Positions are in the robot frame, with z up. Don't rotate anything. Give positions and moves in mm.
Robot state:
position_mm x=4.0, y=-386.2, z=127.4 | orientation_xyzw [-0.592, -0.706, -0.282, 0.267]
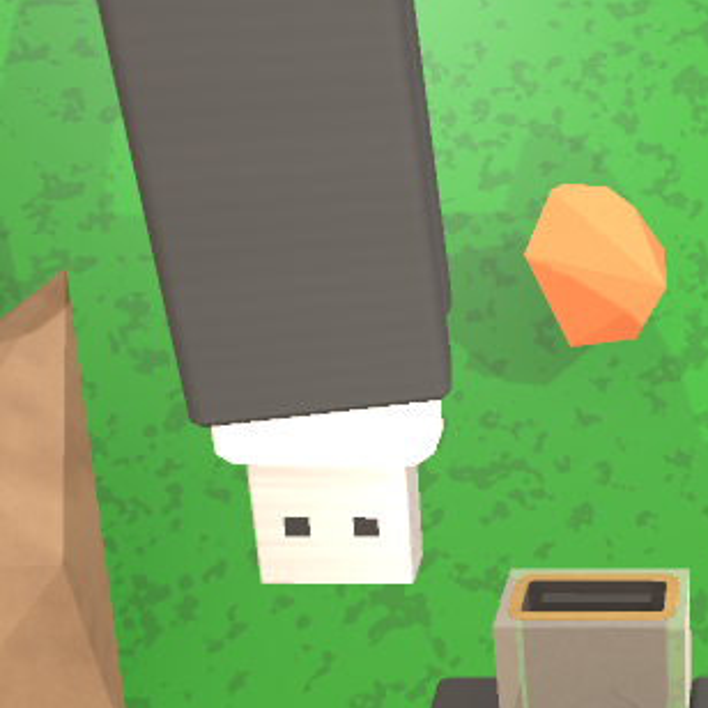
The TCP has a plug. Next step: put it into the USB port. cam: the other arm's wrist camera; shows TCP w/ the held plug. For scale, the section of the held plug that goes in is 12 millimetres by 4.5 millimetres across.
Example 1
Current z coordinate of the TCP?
127.4
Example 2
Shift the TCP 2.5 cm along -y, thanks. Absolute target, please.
x=4.0, y=-411.2, z=127.4
